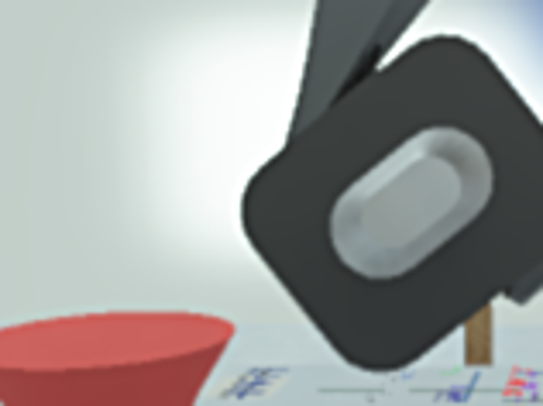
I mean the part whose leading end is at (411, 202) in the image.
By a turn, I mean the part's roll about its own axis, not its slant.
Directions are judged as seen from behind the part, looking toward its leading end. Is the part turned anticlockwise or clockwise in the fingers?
Anticlockwise
